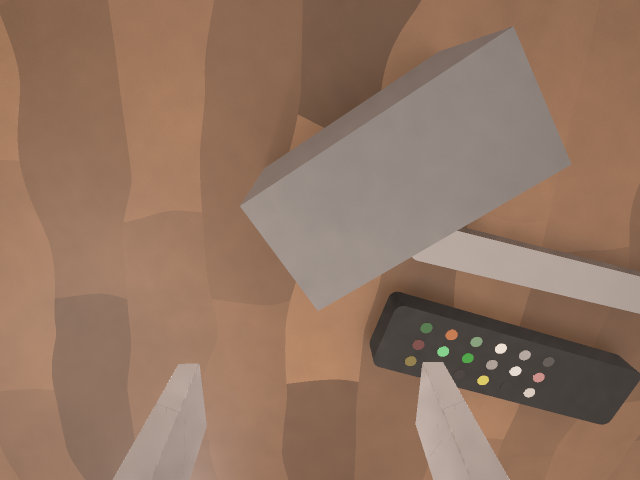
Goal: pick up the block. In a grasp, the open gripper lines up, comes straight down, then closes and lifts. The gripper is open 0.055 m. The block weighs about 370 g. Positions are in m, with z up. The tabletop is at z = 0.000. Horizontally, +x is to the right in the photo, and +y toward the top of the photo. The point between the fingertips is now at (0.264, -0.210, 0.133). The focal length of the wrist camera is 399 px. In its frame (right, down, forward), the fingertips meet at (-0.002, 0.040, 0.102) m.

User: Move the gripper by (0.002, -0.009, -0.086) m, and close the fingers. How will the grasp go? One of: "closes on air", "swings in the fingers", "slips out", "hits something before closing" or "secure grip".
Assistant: slips out

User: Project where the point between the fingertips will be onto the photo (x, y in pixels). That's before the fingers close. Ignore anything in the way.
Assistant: (315, 280)

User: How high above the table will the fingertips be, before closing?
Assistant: 0.047 m

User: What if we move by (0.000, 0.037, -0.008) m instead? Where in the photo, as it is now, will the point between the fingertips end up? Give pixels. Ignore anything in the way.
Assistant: (310, 249)

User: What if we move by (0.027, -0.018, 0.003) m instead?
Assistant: (414, 457)

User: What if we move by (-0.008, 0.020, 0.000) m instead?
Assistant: (276, 327)

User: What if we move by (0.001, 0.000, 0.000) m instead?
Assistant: (314, 395)

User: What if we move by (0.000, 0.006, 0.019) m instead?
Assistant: (311, 437)

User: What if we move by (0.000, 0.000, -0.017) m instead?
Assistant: (311, 354)

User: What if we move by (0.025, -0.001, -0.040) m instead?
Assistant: (381, 316)
